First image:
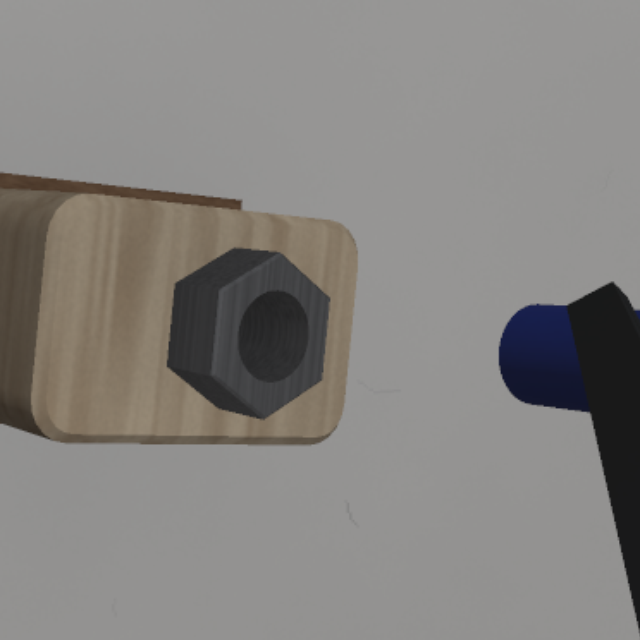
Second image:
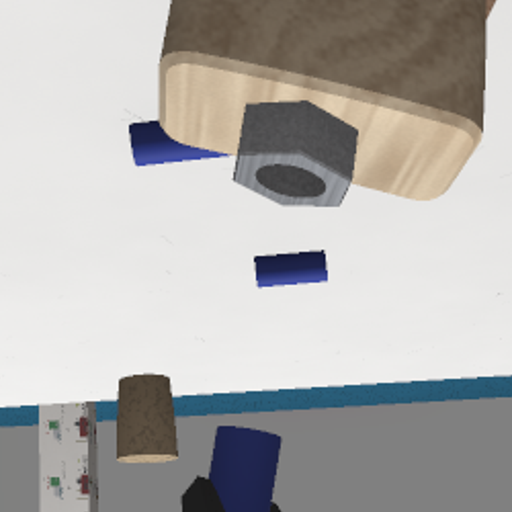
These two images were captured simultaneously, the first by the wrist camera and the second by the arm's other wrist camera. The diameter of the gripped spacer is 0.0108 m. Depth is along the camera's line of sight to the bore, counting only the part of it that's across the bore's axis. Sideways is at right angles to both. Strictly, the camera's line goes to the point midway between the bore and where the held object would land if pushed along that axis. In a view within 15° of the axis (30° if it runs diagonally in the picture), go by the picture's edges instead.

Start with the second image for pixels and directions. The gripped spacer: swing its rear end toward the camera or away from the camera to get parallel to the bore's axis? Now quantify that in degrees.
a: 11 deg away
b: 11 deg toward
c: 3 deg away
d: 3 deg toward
d
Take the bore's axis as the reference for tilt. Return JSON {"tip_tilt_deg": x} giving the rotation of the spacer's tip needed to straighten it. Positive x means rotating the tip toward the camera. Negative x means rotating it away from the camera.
{"tip_tilt_deg": -3}
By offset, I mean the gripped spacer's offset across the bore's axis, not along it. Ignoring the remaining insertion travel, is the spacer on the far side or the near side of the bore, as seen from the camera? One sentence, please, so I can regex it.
It is on the far side.
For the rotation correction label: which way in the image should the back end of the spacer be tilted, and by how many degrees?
Left, 4°
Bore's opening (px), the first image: (273, 336)
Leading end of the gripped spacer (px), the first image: (536, 354)
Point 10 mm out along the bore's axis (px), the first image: (327, 345)
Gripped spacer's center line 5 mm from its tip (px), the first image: (574, 358)
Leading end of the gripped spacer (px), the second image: (249, 432)
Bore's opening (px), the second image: (290, 181)
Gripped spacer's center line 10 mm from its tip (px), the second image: (239, 494)
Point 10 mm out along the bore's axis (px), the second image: (281, 236)
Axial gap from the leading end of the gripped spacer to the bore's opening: 43 mm
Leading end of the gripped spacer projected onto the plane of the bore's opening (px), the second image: (296, 190)
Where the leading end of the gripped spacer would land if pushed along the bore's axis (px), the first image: (267, 312)
